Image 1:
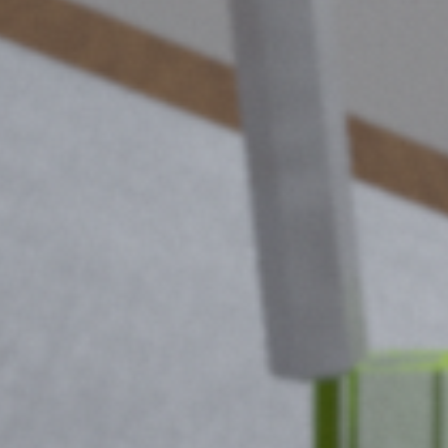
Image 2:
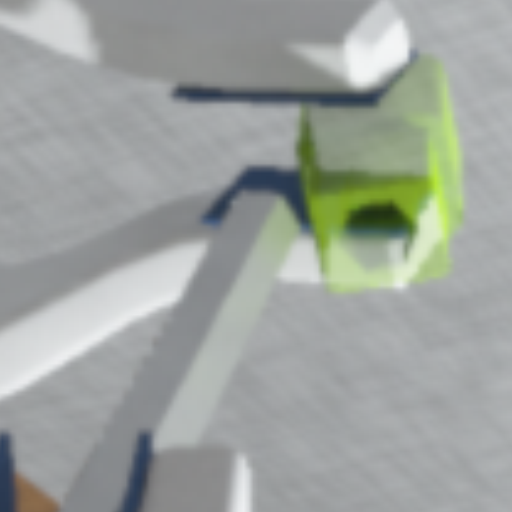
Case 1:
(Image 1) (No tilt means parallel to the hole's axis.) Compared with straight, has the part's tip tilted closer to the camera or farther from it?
Farther from the camera.
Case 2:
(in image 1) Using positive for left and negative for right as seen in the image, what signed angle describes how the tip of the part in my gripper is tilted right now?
-6°
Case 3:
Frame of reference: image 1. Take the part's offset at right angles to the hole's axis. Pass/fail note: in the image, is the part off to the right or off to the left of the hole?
Off to the left
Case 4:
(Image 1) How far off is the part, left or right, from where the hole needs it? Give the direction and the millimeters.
5.7 mm left
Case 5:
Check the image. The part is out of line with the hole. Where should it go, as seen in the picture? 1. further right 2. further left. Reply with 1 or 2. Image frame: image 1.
1
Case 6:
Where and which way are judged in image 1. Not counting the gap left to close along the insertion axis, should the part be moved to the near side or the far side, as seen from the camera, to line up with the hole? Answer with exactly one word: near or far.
far
